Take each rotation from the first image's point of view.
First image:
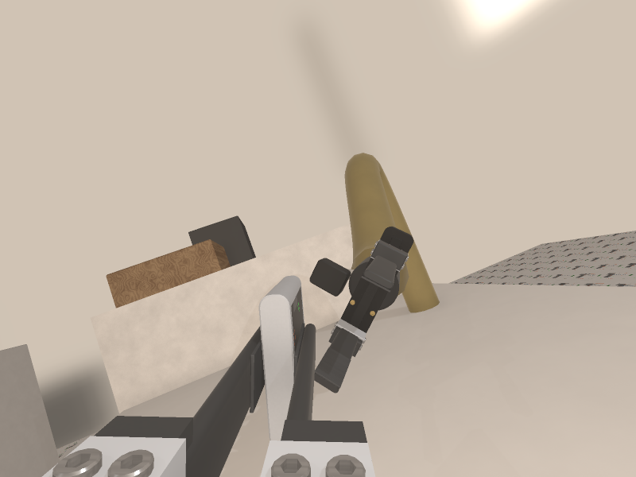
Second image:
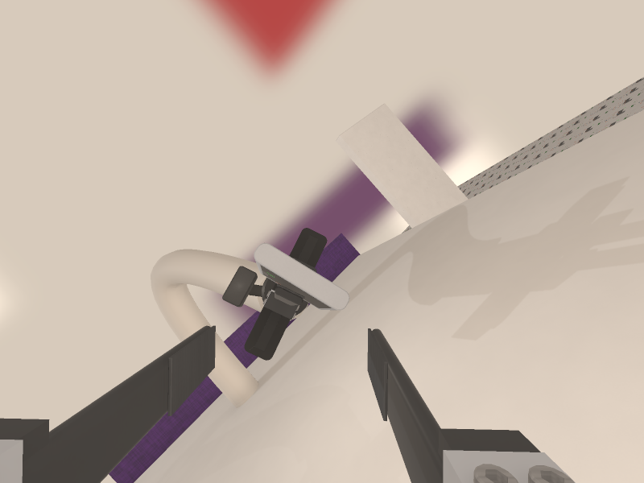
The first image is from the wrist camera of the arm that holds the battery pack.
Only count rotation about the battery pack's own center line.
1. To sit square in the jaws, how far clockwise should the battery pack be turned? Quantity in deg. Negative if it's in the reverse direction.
5

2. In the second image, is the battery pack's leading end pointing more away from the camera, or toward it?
toward

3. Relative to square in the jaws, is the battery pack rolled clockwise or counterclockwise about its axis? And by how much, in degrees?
counterclockwise, 5 deg
